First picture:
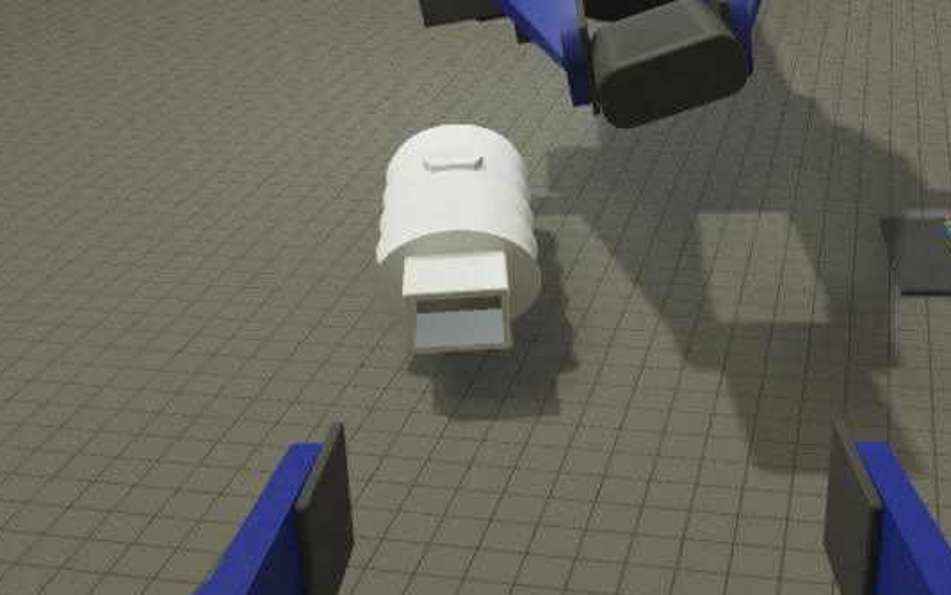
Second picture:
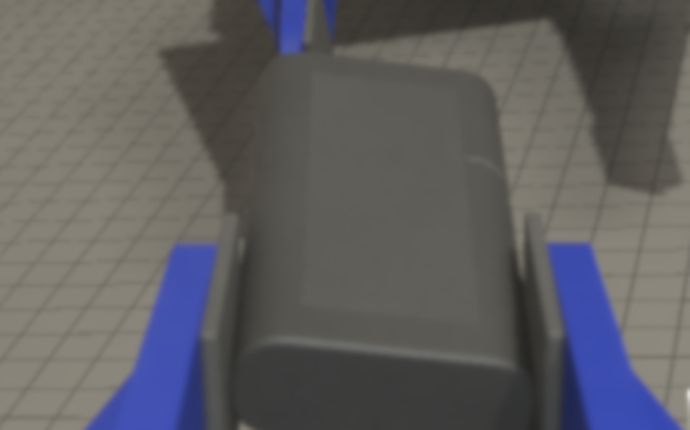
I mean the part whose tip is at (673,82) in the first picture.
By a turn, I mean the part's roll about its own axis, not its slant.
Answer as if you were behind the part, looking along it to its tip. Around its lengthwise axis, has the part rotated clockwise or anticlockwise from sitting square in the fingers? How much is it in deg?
Clockwise, 8°
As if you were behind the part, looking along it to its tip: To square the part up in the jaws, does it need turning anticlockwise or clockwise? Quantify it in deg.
Anticlockwise, 8°
